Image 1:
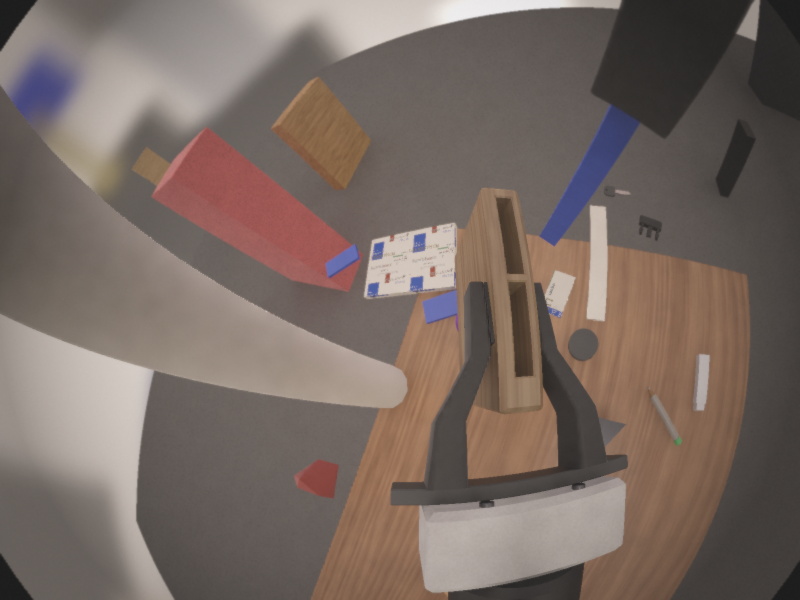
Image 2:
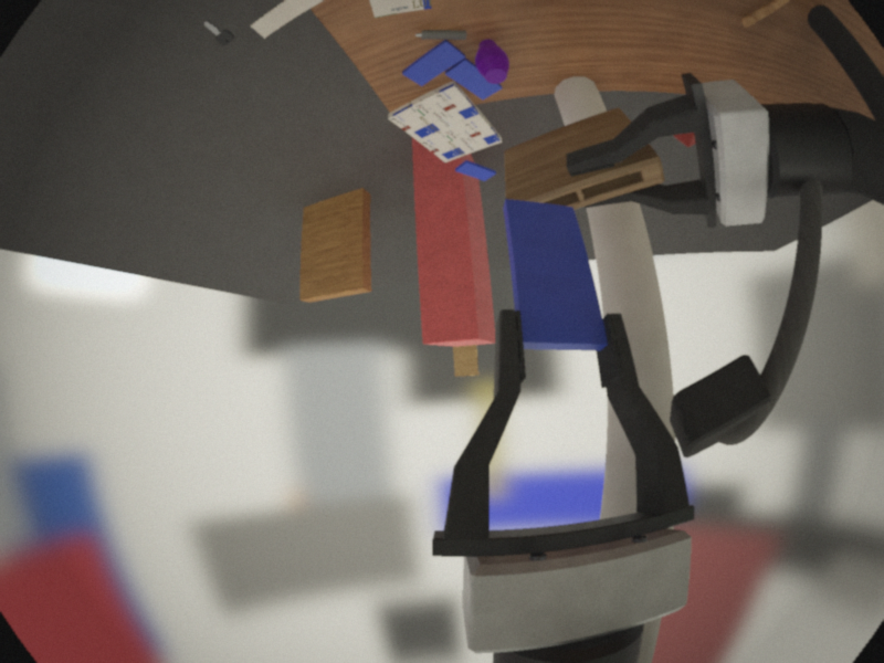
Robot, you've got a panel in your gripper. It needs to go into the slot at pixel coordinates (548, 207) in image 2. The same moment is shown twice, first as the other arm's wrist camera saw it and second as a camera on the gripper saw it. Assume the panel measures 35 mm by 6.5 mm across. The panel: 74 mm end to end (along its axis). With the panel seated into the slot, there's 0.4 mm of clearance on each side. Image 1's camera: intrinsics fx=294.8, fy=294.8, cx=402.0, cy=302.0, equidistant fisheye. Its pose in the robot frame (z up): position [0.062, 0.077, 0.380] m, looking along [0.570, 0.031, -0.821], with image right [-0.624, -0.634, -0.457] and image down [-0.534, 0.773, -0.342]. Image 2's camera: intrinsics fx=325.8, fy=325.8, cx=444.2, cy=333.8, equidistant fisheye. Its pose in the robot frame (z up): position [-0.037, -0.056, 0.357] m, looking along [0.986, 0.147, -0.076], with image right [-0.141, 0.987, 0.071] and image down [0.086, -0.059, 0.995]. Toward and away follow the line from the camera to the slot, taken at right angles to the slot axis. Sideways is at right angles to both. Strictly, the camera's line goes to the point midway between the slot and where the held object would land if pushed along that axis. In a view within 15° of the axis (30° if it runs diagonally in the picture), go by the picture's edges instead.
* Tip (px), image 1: [565, 208]
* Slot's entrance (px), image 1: [510, 232]
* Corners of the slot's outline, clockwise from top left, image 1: [495, 196], [511, 197], [524, 273], [507, 273]
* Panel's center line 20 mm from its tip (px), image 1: [584, 176]
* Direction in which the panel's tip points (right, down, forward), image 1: [0.13, 0.25, 0.96]
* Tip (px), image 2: [538, 207]
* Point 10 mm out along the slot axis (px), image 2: [550, 217]
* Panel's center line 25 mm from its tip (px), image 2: [547, 244]
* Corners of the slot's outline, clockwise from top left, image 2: [518, 212], [575, 192], [580, 201], [523, 221]
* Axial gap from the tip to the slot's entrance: 19 mm
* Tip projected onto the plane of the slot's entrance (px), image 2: [535, 186]
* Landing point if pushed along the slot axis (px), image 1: [544, 232]
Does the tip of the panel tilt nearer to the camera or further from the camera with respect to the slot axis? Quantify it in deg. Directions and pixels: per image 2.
7° nearer
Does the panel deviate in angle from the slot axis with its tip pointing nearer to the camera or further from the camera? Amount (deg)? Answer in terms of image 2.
7° nearer
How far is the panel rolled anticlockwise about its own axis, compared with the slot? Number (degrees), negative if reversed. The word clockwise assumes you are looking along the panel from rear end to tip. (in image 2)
-38
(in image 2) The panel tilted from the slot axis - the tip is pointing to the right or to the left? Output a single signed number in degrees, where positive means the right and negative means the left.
-3
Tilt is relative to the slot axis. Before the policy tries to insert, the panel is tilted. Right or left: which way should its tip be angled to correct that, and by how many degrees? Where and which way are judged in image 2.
Right, 3 degrees
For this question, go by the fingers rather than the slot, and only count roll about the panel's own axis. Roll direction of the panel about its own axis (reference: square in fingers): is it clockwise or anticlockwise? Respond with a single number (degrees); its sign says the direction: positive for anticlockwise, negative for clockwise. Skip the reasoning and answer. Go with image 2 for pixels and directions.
-2
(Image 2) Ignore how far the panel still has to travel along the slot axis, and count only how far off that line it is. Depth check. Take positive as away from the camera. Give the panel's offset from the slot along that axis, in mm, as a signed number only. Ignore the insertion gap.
-15
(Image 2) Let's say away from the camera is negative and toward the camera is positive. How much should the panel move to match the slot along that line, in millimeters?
-15 mm
